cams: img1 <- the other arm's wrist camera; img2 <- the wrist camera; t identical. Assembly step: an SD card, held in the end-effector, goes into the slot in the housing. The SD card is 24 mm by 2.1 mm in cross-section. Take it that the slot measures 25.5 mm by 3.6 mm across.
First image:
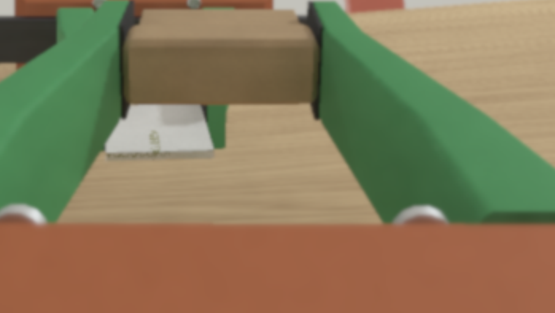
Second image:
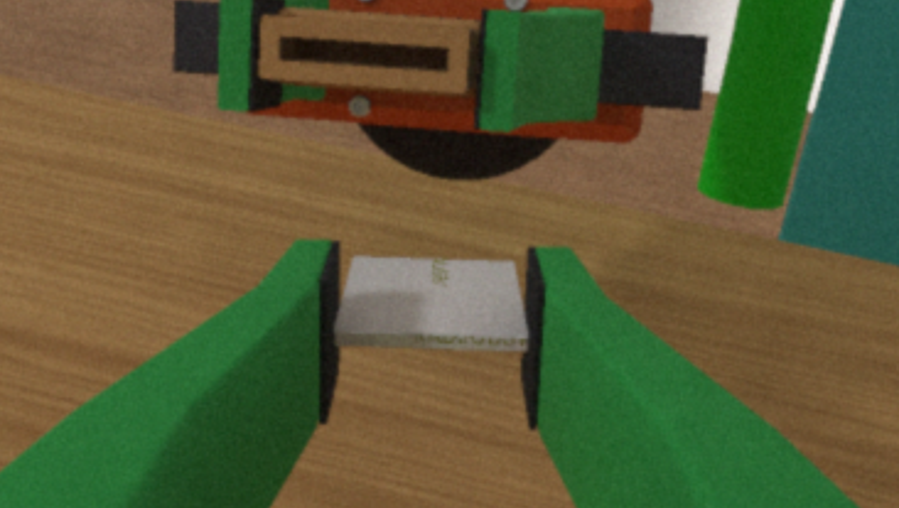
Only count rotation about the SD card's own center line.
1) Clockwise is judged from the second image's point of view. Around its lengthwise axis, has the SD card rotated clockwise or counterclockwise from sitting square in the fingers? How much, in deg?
0 deg
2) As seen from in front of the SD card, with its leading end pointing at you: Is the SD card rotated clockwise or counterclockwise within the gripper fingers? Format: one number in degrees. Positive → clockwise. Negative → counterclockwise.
0
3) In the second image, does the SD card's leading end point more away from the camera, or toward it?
Away
